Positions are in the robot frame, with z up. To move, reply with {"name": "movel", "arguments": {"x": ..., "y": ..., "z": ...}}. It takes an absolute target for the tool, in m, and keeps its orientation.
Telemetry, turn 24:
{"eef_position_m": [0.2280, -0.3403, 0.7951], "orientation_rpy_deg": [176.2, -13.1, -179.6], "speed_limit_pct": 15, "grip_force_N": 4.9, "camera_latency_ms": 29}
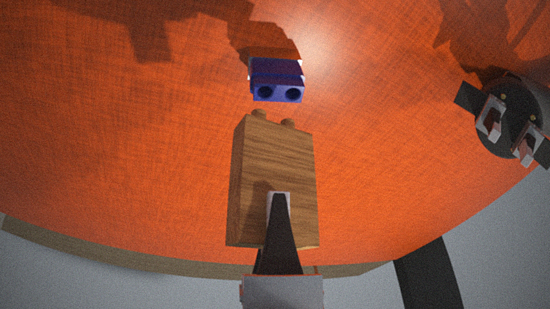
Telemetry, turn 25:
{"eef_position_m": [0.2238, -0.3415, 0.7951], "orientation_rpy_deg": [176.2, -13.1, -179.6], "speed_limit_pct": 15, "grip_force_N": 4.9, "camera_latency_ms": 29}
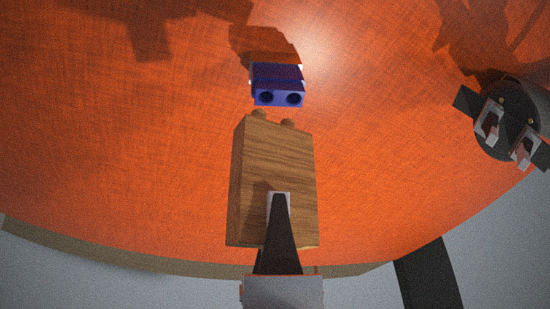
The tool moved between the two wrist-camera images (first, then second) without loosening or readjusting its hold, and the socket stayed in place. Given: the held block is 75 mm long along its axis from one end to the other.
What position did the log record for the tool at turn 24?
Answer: [0.2280, -0.3403, 0.7951]
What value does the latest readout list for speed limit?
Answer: 15%
